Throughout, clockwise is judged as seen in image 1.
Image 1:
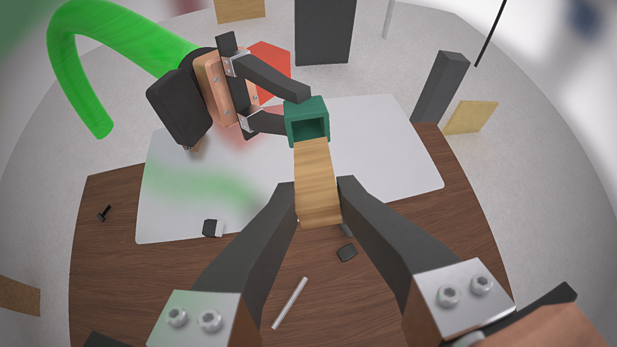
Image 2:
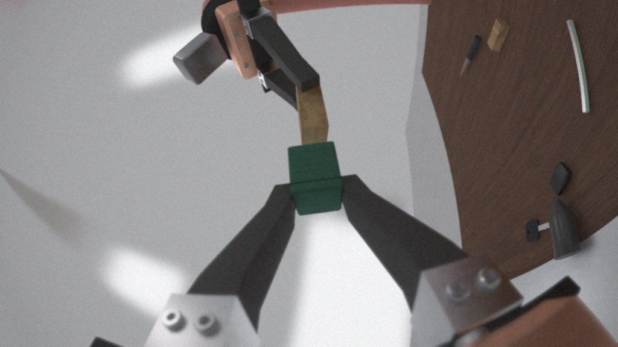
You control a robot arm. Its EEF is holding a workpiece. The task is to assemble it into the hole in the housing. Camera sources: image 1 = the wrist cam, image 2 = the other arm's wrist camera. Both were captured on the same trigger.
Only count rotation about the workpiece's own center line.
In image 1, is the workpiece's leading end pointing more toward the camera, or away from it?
Away
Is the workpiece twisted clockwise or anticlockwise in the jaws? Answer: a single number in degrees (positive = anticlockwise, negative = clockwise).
6
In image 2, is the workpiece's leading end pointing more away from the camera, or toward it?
Toward
